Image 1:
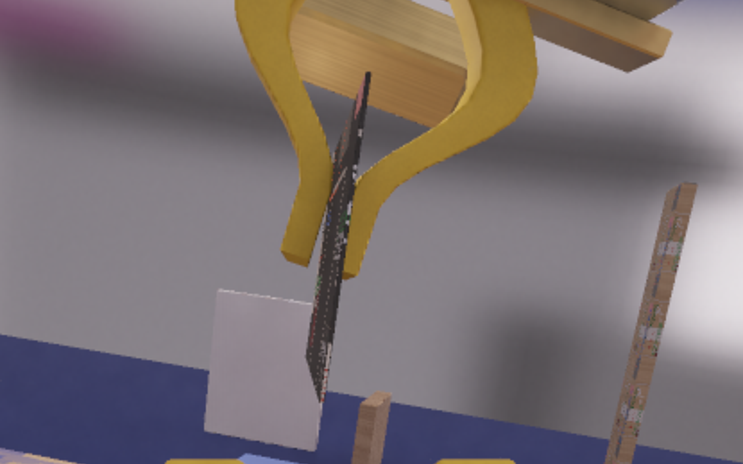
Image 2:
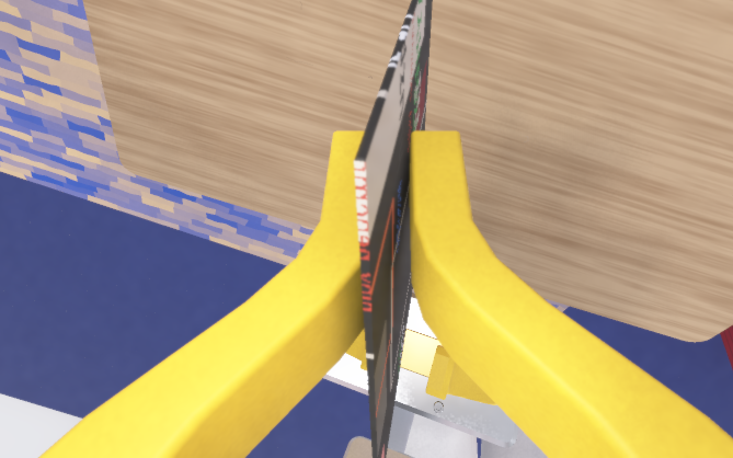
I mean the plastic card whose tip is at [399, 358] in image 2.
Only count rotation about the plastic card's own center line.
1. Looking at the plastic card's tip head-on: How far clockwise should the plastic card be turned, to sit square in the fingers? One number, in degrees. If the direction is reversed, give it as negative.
10

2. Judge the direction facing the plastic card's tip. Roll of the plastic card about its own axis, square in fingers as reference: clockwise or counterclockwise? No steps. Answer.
Counterclockwise

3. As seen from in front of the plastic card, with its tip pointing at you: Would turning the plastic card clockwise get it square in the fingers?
Yes
